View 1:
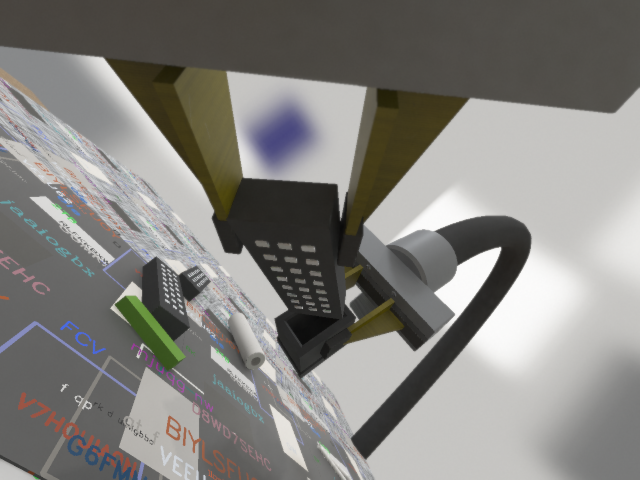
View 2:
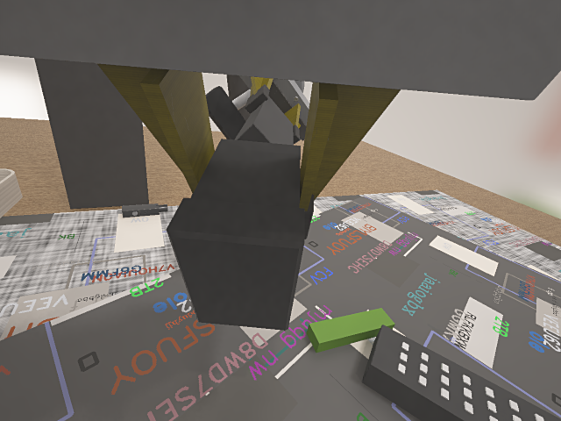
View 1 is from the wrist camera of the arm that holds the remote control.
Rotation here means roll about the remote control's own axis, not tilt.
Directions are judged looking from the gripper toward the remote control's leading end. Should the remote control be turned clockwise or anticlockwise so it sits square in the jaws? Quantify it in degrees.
4° anticlockwise
